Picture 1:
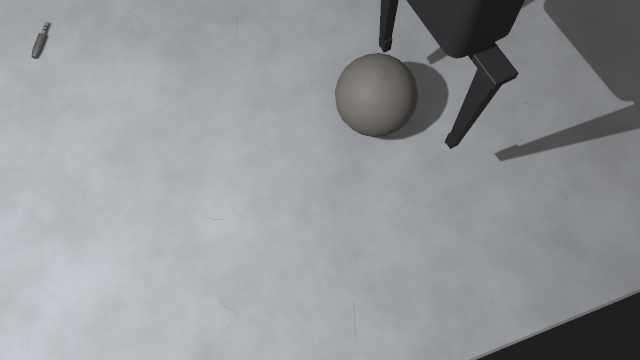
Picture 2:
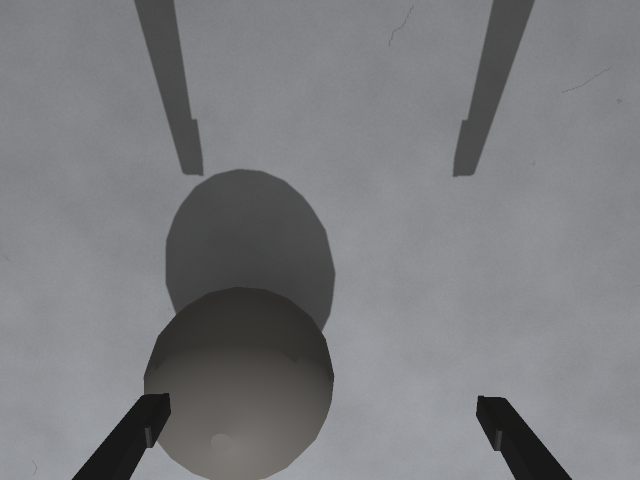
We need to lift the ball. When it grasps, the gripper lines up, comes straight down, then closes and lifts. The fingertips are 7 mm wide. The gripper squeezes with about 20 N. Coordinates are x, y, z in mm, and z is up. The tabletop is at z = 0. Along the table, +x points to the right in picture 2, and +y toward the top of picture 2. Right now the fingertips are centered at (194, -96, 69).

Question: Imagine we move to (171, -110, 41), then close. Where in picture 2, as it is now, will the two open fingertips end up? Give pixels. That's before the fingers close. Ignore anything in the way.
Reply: (133, 390) and (379, 392)

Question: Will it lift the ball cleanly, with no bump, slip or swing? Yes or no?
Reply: Yes

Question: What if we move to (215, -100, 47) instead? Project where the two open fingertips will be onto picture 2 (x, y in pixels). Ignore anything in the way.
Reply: (256, 373) and (516, 375)

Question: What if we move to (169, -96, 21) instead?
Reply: (148, 327) and (371, 328)

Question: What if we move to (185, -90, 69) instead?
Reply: (136, 384) and (445, 387)

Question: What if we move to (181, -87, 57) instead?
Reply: (137, 353) and (421, 355)

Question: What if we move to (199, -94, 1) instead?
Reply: (234, 303) and (435, 304)

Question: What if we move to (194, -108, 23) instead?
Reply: (212, 356) and (434, 358)

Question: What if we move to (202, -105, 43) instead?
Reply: (220, 380) and (471, 382)

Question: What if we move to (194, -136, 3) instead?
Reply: (227, 390) and (419, 391)
